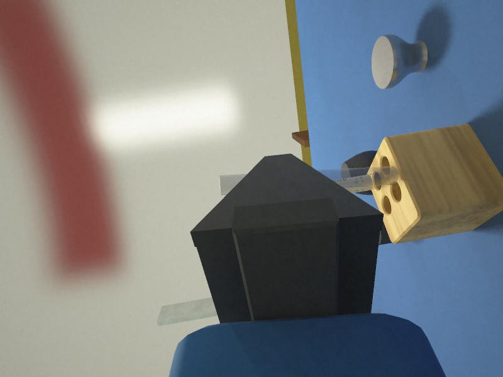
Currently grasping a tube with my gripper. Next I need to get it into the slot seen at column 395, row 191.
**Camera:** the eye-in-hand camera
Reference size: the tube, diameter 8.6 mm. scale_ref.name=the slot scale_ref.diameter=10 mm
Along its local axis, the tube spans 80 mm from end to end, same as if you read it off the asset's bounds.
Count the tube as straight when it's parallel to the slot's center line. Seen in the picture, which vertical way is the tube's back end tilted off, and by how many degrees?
Up, 6°

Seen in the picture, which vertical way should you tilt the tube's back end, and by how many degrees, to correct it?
Down, 6°

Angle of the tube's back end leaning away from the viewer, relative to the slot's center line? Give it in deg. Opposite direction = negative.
-7

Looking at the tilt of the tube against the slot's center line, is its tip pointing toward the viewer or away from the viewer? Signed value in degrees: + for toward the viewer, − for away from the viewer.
-7

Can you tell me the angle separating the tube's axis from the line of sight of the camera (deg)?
58

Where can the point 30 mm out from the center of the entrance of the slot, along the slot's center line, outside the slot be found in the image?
(335, 202)

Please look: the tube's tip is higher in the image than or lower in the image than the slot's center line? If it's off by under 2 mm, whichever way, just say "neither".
Higher

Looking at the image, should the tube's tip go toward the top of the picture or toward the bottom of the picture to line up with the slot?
Down

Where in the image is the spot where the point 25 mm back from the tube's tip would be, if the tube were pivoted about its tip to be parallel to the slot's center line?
(340, 184)

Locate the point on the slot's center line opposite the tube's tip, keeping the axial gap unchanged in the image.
(389, 192)

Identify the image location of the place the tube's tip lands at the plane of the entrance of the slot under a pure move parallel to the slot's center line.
(399, 174)

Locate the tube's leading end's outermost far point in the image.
(388, 176)

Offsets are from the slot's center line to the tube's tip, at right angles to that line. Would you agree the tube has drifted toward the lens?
Yes

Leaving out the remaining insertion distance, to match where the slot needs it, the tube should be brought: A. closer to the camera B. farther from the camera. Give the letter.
B

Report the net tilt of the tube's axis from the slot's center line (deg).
9
